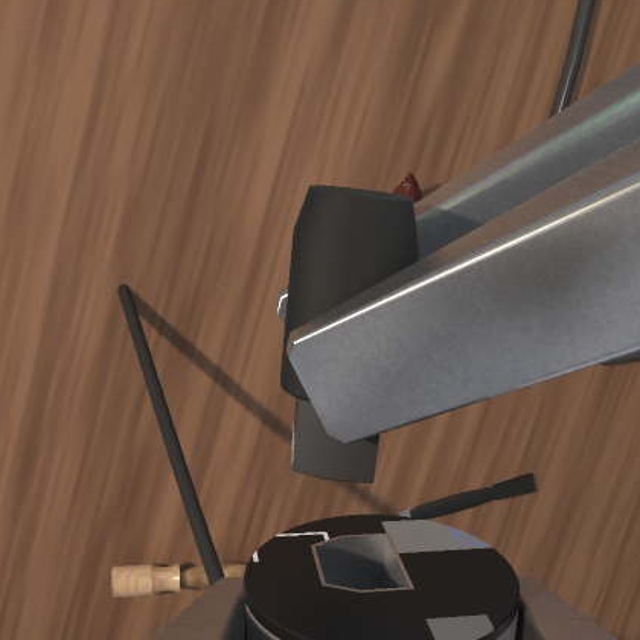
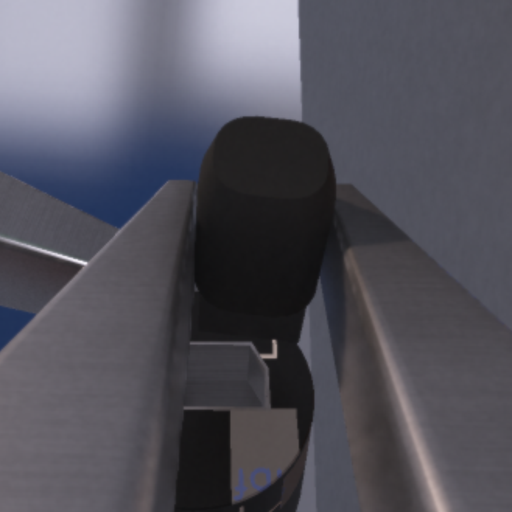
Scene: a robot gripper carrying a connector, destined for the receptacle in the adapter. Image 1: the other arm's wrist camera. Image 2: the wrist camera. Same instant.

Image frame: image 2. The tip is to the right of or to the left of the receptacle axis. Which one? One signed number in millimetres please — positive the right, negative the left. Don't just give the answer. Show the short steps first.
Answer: Tip at [251, 305], receptacle at [217, 375]
Gap along the axis ≈ 14.2 mm
Pushed straight in, it lands at [247, 355]
Its miss has a component of 29.5 px to the right
Scale that way ≈ 5.95 px/mm
Offset = 29.5 / 5.95 = 5.0 mm
So: 5.0

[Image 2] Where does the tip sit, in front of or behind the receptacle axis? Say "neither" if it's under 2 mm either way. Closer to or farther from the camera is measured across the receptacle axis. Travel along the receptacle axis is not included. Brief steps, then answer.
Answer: Image 2: tip at [251, 305], receptacle at [217, 375]
Image 1: tip at [330, 460], receptacle at [358, 562]
Let g be the gap along the axis, d the offset away from image 2's camera, and s the offset to the right in image 2
s ≈ 5.0 mm
In image 2 it looks 10.7 mm out along the axis: 0.52 g + 0.85 d - 0.02 s = 10.7
In image 1 it looks 14.5 mm out along the axis: 0.88 g - 0.06 d + 0.48 s = 14.5
Solving: g = 14.0 mm, d = 4.1 mm
So: behind

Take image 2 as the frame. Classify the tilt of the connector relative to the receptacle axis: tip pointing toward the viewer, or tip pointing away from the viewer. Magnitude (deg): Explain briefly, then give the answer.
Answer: If it were straight, the connector would be seen about 36° from end-on
It's seen about 31° from end-on
Its rear end leans 36 - 31 = 5° toward the viewer, so its tip points away from the viewer
So: 5° away

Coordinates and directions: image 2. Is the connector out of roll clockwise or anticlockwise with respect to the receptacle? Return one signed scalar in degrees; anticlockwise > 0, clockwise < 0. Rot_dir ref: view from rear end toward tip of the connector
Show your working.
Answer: Across its tip, its midline runs from [202, 300] to [300, 311]
Matched to the receptacle, that would run from [201, 304] to [300, 306]
So it's rolled about 6° clockwise
So: -6

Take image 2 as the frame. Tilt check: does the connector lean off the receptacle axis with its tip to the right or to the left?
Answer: left

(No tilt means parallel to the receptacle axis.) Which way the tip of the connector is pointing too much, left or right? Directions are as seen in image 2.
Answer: It points too much to the left.
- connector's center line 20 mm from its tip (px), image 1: [345, 325]
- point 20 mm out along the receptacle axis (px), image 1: [363, 435]
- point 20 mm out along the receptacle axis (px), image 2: [219, 303]
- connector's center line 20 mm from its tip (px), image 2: [260, 234]
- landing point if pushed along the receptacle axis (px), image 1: [328, 546]

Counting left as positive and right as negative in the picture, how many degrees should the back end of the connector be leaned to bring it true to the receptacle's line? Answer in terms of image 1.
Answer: 5°

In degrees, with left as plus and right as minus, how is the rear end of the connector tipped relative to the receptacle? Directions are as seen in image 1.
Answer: -5°

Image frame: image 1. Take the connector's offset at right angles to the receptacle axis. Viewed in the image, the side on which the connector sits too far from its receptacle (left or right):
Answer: Left

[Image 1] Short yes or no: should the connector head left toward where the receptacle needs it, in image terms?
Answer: No

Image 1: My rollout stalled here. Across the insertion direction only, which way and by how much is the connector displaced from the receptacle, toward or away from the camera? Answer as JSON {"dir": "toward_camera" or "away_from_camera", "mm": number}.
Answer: {"dir": "away_from_camera", "mm": 4.5}

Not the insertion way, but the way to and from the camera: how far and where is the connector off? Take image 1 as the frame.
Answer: 4.5 mm too far from the camera
